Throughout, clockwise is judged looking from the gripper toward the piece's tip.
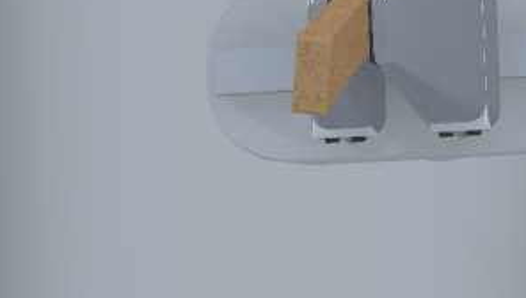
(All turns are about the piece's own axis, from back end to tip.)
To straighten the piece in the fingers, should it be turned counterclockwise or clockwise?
Clockwise
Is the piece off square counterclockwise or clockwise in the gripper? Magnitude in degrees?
Counterclockwise, 9 deg
